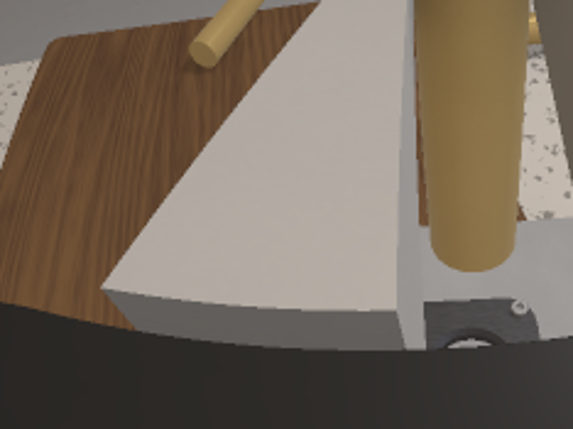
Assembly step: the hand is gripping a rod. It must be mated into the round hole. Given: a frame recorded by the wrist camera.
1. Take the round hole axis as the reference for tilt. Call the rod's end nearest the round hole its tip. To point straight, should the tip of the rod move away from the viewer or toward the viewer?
away
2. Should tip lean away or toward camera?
away
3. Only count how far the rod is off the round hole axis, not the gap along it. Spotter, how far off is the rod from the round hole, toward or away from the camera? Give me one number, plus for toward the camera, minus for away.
-5 mm
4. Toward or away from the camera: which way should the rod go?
Toward the camera
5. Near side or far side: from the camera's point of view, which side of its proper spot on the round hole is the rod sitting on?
Far side
